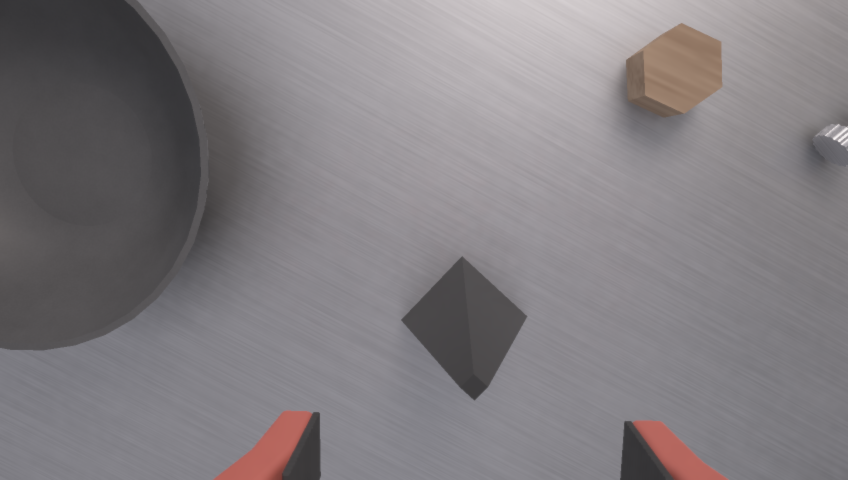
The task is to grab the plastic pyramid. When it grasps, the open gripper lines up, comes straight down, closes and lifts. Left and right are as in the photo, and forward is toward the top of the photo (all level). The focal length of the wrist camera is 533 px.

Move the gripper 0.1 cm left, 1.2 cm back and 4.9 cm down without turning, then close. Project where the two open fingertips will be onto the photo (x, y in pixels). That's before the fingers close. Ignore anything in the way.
[347, 406] and [574, 412]

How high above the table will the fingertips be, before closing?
6.2 cm

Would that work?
No.
